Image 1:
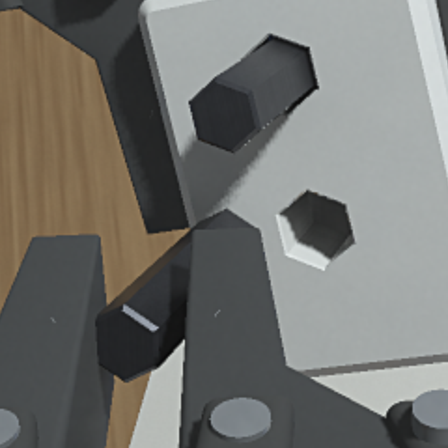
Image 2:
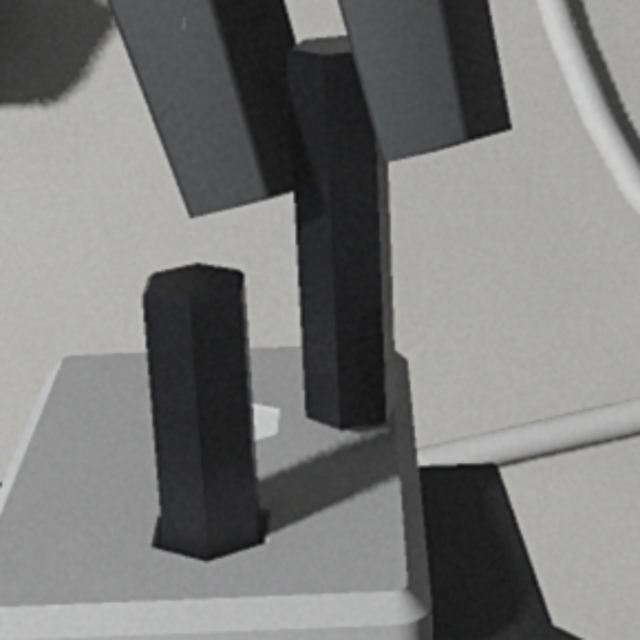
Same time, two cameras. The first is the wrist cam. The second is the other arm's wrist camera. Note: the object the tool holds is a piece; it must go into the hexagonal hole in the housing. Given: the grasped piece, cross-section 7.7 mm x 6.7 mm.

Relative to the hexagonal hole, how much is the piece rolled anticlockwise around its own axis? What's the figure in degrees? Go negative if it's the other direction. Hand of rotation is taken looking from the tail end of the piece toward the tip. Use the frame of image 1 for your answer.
-14
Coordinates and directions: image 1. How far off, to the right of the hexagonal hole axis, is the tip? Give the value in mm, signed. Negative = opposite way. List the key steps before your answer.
Tip at (228, 240), hexagonal hole at (315, 229)
Gap along the axis ≈ 0.7 mm
Pushed straight in, it lands at (229, 238)
Its miss has a component of 86.0 px to the left
Scale that way ≈ 8.7 px/mm
Offset = 86.0 / 8.7 = 9.9 mm
=> -9.9
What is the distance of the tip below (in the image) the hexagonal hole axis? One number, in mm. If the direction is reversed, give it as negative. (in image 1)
1.9
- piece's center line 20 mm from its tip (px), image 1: (163, 304)
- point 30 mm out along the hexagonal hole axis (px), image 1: (229, 333)
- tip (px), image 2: (351, 413)
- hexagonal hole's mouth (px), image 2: (227, 423)
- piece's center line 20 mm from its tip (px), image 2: (341, 176)
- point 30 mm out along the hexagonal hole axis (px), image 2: (202, 61)
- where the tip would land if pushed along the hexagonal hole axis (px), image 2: (351, 420)
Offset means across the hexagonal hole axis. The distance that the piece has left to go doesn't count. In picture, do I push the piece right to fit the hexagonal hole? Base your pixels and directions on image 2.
No
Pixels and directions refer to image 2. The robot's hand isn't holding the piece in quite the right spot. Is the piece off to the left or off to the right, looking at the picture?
It's off to the right.
